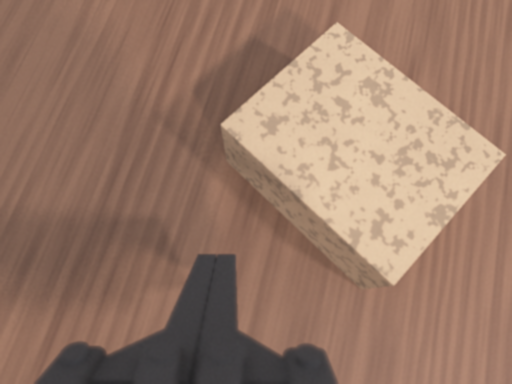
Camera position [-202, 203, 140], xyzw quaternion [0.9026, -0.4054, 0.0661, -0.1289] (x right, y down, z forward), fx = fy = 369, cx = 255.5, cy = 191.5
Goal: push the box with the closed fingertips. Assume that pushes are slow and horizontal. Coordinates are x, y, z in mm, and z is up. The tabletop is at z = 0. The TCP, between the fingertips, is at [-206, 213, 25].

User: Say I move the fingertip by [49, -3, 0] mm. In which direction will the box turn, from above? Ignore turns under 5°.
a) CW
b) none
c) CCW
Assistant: b

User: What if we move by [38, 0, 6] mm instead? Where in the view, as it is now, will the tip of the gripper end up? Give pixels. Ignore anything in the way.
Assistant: [299, 192]
